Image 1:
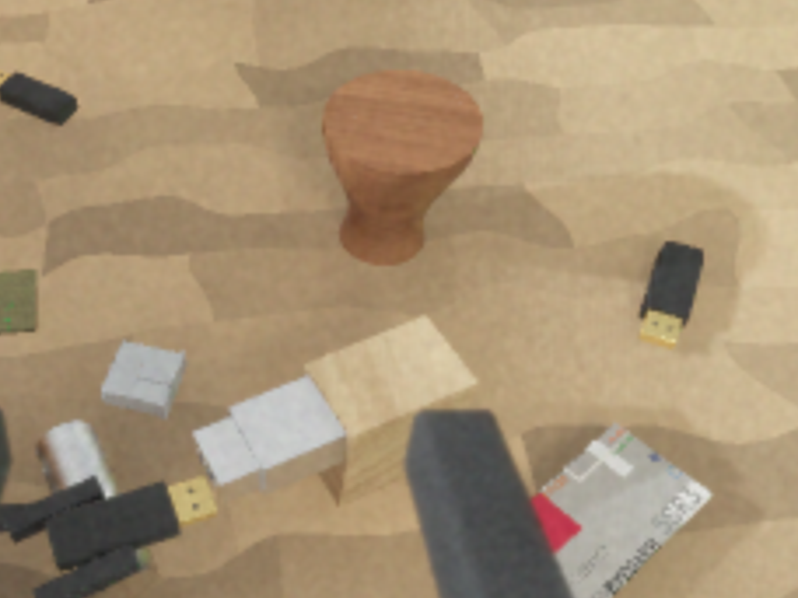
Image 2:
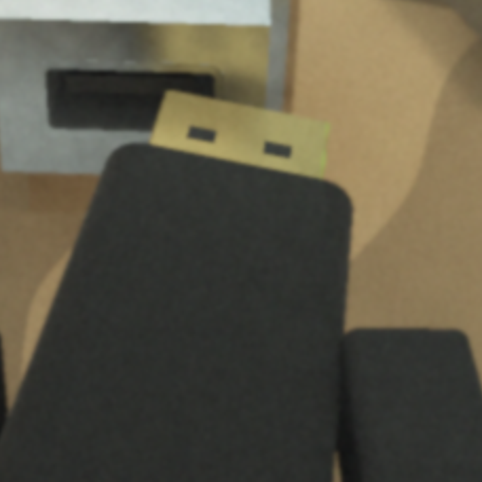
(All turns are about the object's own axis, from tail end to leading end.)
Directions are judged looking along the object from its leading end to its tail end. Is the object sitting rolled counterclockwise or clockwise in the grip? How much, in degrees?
Counterclockwise, 8 deg
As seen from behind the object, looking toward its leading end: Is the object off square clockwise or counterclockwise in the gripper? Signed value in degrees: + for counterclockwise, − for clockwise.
-8
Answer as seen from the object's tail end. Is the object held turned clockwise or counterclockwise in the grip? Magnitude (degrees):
Clockwise, 8 deg
